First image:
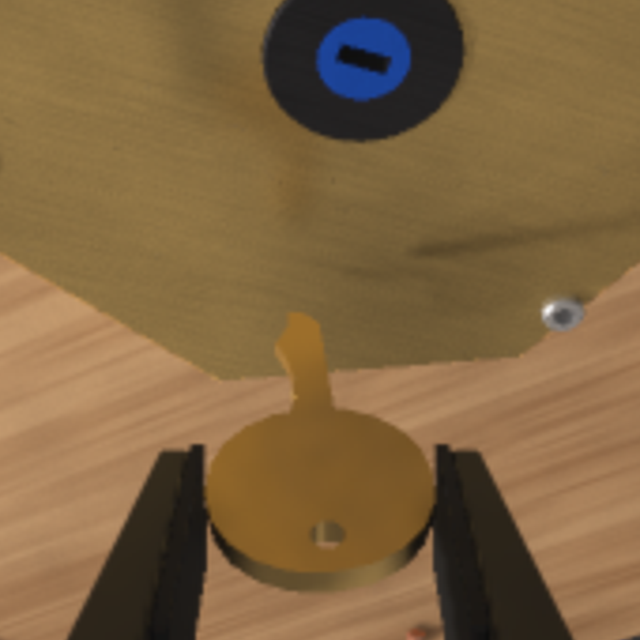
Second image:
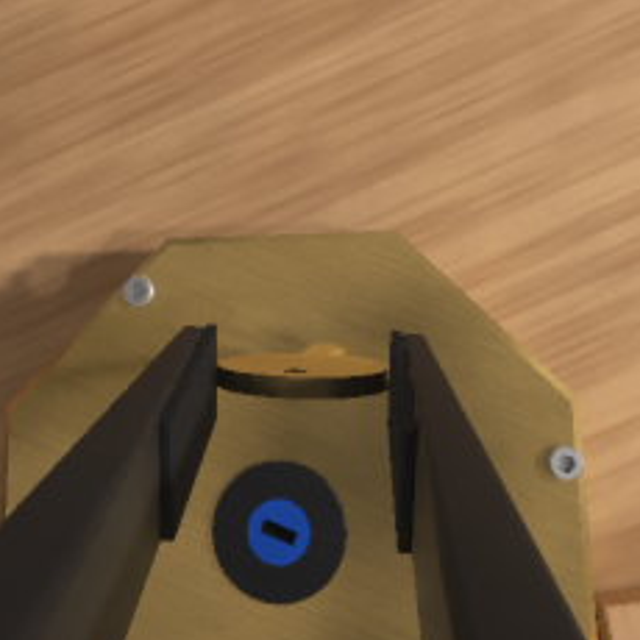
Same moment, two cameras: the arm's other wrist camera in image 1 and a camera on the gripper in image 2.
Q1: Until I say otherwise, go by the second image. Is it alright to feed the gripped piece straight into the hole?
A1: No. Tilt the gripped piece's tail end 3.3° to the right and 5.8° toward the top of the picture, pivoting on its tip. Roll it 19.3° clockwise, as seen from its tail end. Shift the gripped piece 0.0116 m to the left and 0.0362 m toward the bottom of the picture. Then slide it straight in.
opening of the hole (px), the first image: (363, 59)
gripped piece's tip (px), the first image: (294, 318)
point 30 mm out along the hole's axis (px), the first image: (385, 189)
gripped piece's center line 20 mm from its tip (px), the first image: (307, 409)
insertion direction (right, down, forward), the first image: [-0.05, -0.55, 0.83]
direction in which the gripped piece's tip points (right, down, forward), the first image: [-0.11, -0.46, 0.88]
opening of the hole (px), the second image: (278, 532)
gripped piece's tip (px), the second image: (331, 349)
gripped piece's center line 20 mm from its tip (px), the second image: (316, 361)
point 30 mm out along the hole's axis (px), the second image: (255, 569)
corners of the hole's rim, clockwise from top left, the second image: (264, 517), (298, 532), (293, 546), (259, 531)
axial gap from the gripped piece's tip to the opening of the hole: 0.0105 m
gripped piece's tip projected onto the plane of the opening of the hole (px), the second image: (334, 348)
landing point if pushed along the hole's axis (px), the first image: (291, 271)
